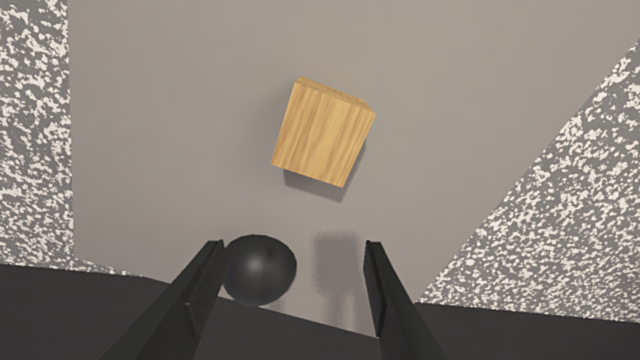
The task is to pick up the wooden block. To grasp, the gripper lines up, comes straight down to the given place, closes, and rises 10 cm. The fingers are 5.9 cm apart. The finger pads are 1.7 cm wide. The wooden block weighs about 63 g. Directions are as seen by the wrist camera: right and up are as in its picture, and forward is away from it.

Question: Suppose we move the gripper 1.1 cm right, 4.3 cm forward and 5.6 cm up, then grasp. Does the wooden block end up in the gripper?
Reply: Yes.

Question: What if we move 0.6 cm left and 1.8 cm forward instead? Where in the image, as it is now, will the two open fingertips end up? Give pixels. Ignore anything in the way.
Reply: [228, 243] and [346, 244]

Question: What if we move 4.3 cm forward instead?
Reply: [252, 233] and [351, 233]
